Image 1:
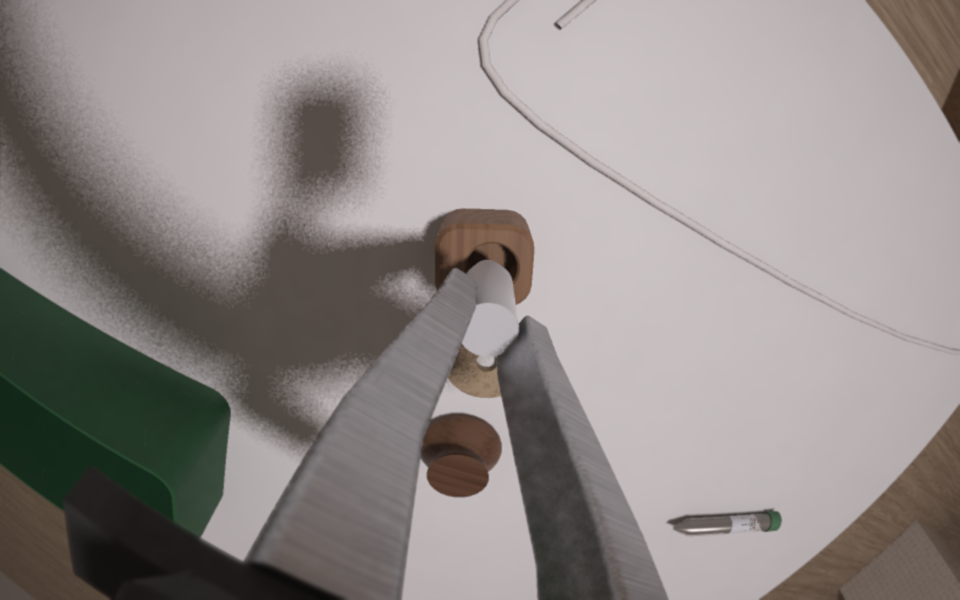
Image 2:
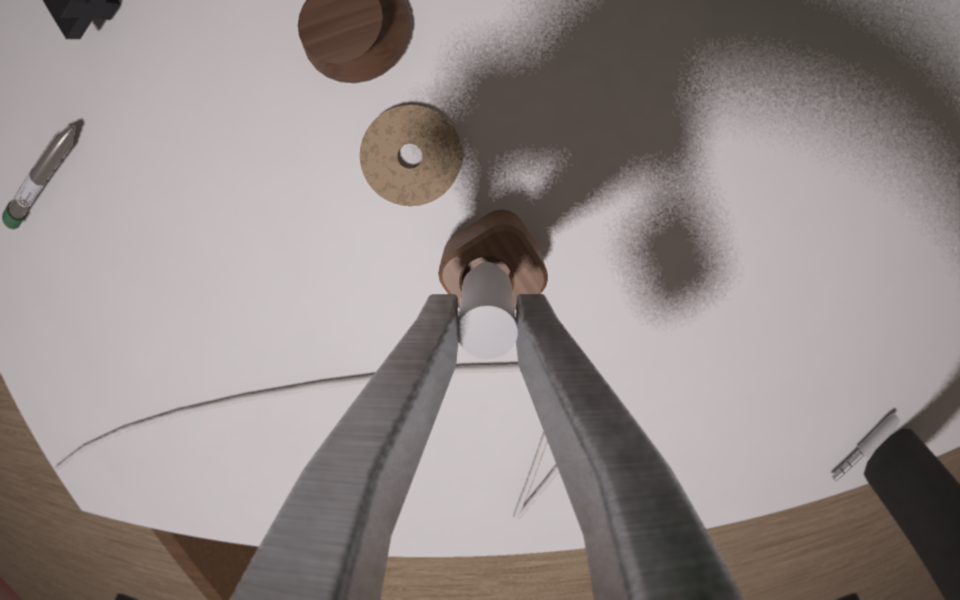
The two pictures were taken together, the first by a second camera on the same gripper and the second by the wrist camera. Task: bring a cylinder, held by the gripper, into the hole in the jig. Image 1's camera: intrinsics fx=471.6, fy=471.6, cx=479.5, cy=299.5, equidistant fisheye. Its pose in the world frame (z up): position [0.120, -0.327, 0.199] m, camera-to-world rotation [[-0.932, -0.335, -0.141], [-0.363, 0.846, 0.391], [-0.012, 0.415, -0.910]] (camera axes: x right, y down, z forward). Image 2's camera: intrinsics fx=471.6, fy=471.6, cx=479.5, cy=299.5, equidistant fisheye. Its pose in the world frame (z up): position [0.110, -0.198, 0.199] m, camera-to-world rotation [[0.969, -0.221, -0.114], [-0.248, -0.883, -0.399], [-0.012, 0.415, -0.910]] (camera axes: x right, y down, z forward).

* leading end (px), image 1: (487, 274)
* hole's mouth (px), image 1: (491, 268)
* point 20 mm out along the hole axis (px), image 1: (492, 288)
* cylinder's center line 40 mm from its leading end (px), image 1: (488, 321)
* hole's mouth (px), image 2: (486, 281)
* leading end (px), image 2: (487, 277)
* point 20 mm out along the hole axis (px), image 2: (486, 303)
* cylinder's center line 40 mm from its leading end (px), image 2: (487, 324)
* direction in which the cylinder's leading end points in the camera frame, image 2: [0.01, -0.42, 0.91]
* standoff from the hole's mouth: 1.6 mm
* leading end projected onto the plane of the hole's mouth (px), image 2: (487, 275)
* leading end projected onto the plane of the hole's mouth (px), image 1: (487, 273)
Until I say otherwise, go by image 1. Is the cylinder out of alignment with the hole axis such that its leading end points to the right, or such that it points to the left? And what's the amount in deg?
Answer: 0°
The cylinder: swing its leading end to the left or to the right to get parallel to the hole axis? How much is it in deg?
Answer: 0°
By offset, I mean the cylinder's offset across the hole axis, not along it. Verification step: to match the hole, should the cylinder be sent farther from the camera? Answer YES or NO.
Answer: NO
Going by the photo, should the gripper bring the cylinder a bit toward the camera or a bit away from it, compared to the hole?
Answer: A bit toward the camera, 2.0 mm.
